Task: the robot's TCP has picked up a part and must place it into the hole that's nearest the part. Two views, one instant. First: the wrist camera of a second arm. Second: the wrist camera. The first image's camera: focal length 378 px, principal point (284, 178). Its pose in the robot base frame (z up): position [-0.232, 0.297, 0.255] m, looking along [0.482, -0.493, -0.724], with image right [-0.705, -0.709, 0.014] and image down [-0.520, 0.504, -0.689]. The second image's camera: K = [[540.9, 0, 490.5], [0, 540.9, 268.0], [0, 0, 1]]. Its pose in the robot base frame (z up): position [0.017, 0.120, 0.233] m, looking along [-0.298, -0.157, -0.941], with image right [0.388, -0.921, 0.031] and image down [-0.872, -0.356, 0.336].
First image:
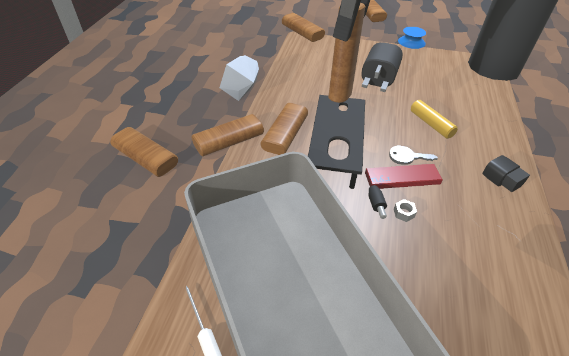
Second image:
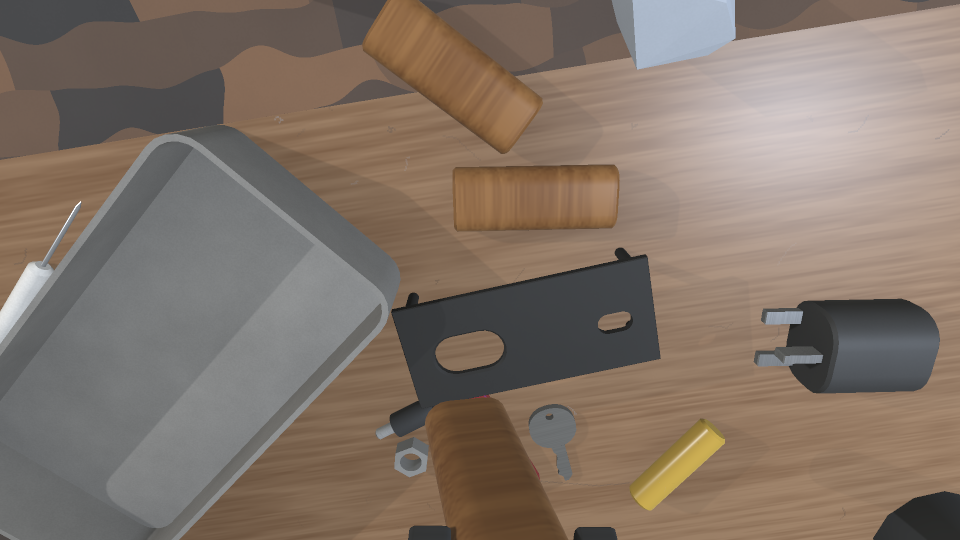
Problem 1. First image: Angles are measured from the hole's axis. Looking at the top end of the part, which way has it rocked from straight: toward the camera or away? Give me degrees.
Away from the camera, 12°
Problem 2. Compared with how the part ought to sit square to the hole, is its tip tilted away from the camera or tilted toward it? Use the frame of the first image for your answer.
Toward it
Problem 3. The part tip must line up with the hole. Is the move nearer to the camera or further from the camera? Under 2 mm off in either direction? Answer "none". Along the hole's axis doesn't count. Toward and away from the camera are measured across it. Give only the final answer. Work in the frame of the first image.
none
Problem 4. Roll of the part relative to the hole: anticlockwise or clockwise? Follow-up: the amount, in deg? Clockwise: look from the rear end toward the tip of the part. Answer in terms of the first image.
clockwise, 14°
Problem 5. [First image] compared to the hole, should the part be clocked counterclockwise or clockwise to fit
counterclockwise
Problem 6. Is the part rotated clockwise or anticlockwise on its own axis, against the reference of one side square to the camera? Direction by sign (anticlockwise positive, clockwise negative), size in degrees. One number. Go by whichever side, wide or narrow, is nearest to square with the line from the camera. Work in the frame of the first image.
-14
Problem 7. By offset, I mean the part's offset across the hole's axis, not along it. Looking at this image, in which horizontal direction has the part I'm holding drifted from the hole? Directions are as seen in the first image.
To the left.
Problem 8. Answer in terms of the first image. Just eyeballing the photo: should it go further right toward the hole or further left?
It should go further right.
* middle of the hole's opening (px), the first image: (338, 147)
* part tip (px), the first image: (340, 96)
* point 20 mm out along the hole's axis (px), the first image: (341, 130)
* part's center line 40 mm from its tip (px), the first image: (347, 46)
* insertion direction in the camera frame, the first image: [-0.01, 0.69, 0.72]
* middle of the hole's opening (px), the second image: (469, 353)
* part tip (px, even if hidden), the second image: (465, 417)
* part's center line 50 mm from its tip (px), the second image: (503, 527)
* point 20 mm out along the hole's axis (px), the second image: (469, 378)
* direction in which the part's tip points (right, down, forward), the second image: [-0.23, -0.28, 0.93]
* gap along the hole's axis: 53.7 mm
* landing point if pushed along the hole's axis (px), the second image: (467, 342)
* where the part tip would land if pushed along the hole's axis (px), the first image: (332, 146)
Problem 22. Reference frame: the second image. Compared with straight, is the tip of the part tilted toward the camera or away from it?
The tip is tilted 3° away from the camera.
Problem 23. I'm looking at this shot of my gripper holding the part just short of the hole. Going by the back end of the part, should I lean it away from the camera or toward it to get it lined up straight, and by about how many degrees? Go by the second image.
Away from the camera, 3°
